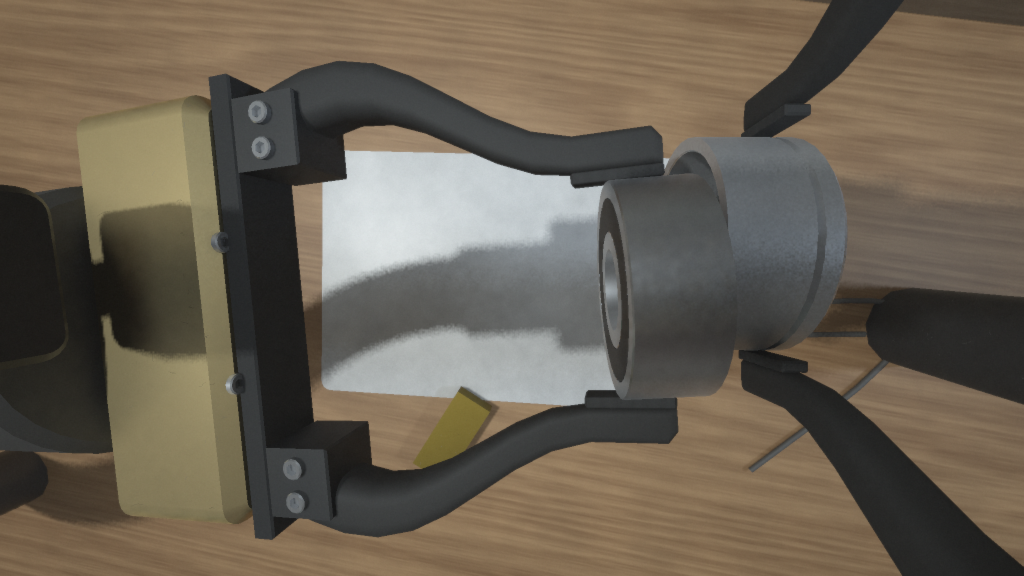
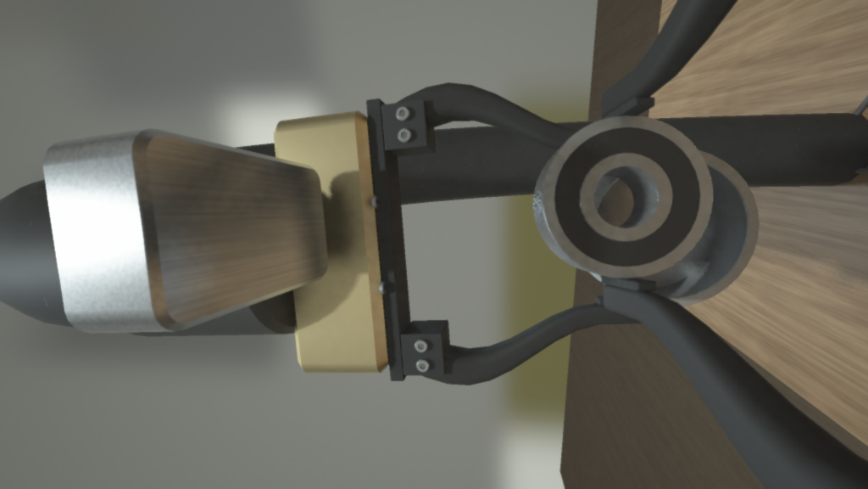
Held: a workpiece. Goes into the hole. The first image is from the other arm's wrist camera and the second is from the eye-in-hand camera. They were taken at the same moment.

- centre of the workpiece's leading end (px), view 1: (690,284)
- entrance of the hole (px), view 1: (679,245)
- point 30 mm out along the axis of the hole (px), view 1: (561,244)
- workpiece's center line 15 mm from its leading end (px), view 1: (616,289)
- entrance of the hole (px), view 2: (668,229)
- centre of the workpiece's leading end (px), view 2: (605,202)
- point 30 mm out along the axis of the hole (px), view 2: (724,236)
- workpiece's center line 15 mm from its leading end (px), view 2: (624,197)
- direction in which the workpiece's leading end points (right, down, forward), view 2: [0.11, -0.01, 0.99]
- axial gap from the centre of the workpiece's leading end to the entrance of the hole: 5 mm
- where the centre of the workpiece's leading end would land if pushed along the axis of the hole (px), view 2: (600,203)
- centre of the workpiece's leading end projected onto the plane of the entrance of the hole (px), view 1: (714,285)
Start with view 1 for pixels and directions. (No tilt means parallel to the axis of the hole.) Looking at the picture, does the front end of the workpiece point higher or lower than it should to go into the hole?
higher
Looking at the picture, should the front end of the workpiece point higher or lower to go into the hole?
lower
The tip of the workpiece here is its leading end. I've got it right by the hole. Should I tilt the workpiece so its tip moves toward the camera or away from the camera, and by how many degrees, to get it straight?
Tip away from the camera, 3°
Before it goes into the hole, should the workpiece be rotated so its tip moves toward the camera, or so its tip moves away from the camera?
It should be rotated so its tip moves away from the camera.
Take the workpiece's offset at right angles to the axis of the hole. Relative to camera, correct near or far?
Far
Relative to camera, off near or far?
Near
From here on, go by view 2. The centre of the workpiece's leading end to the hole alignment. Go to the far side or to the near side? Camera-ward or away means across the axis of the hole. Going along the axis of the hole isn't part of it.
far side
